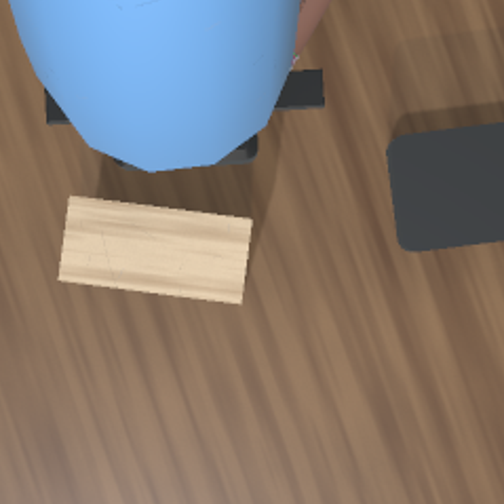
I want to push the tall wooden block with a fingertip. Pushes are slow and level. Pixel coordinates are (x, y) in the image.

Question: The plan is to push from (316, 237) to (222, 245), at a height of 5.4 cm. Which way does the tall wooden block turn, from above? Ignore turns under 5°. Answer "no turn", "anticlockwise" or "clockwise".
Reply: no turn
